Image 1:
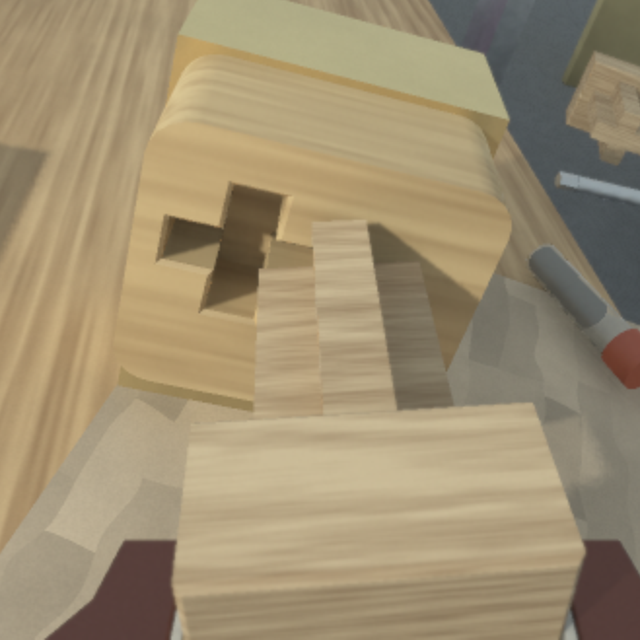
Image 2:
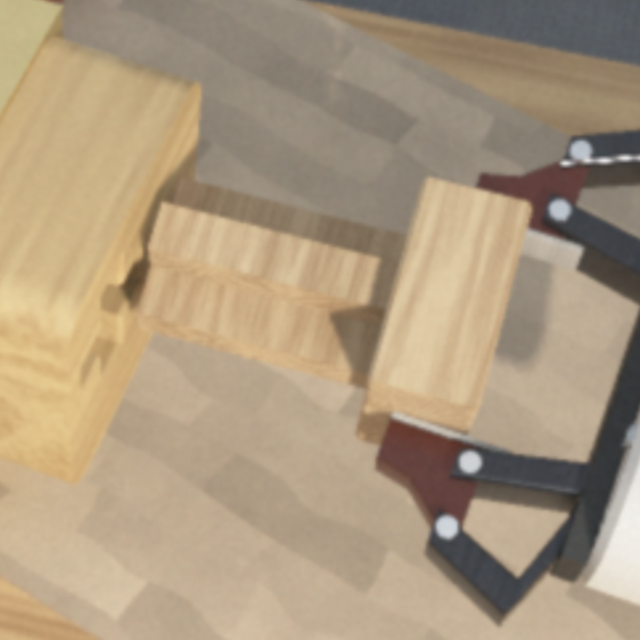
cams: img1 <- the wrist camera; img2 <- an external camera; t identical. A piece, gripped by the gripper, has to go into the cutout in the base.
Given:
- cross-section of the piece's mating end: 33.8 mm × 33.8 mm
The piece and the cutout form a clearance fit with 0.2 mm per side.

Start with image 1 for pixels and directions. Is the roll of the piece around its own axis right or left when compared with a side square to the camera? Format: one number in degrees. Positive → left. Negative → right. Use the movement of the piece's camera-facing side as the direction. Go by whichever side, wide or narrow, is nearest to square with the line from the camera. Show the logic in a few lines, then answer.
Across its tip, its midline runs from [260, 289] to [417, 280]
Square to the camera, that would run from [261, 293] to [417, 276]
So it's rolled about 4° right
=> -4

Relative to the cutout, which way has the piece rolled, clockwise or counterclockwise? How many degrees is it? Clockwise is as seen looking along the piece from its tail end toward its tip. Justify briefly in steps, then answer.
Across its tip, its midline runs from [260, 289] to [417, 280]
Matched to the cutout, that would run from [262, 272] to [414, 297]
So it's rolled about 16° counterclockwise
=> counterclockwise, 16°

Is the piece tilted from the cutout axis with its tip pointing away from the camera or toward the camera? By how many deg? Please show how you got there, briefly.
Tip at [339, 284]
50 mm back along its center line: [360, 490]
If it were straight, that would be at [334, 484]
The difference has a component of 4.4 px away from the camera
At about 4.16 px/mm, that's 4.4 / 4.16 = 1.1 mm
Its tail end leans asin(1.1 / 50) = 1° that way, so its tip points toward the camera
=> toward, 1°

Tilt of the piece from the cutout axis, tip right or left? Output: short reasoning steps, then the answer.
Tip at [339, 284]
50 mm back along its center line: [360, 490]
If it were straight, that would be at [334, 484]
The difference has a component of 26.7 px right
At about 6.27 px/mm, that's 26.7 / 6.27 = 4.3 mm
Its tail end leans asin(4.3 / 50) = 5° that way, so its tip points left
=> left

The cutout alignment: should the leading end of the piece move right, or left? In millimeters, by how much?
left, 21.1 mm

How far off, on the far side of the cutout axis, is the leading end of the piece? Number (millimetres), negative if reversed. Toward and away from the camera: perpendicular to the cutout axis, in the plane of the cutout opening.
+2.3

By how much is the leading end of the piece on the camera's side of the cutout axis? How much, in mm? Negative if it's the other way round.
-2.3

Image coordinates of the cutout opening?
[243, 258]

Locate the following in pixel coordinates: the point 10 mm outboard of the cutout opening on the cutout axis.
[237, 287]

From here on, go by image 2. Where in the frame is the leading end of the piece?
[158, 252]

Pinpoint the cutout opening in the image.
[112, 321]

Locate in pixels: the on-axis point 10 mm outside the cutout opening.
[153, 336]

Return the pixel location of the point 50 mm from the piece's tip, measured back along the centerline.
[371, 308]

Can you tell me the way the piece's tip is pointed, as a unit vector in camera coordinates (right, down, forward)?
[-0.96, -0.26, 0.13]

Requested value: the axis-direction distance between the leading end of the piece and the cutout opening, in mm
2.8 mm

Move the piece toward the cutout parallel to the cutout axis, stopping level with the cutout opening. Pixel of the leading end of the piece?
[147, 248]

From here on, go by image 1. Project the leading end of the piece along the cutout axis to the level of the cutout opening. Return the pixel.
[339, 276]

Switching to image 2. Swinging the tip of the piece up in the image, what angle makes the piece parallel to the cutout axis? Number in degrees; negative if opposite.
+4

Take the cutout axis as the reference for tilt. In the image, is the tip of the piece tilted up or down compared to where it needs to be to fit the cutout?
down
